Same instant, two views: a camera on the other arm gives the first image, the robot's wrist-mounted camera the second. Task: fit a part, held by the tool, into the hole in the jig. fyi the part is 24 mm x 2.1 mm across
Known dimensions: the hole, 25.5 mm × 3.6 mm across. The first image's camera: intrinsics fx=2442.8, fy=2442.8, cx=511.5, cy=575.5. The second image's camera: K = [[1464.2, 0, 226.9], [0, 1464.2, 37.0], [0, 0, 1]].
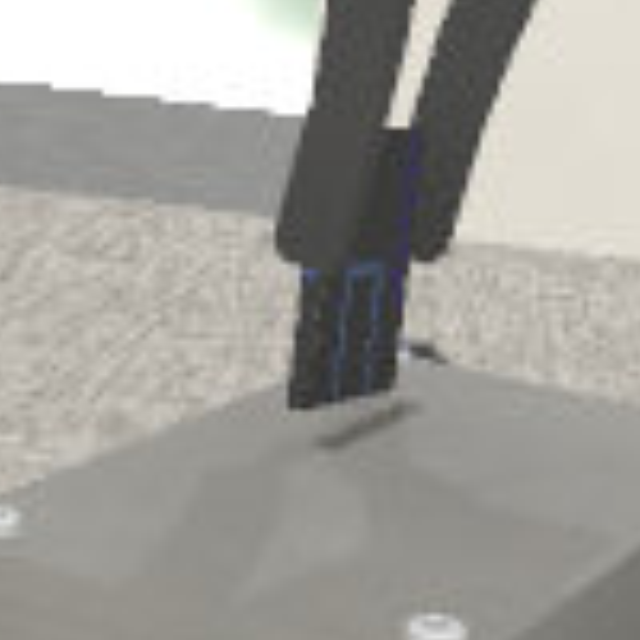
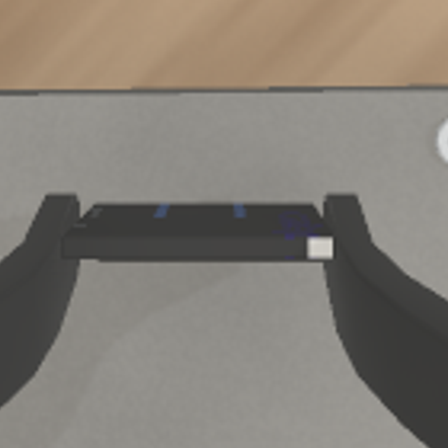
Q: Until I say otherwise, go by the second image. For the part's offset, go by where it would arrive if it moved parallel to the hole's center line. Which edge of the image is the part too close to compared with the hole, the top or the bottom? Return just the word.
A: top
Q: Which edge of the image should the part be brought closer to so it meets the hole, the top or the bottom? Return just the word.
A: bottom
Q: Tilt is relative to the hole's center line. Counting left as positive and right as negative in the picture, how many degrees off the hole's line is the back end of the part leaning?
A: -6°
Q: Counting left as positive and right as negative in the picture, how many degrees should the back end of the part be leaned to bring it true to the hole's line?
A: 6°
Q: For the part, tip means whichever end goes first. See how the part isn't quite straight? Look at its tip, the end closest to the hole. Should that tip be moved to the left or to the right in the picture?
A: Right
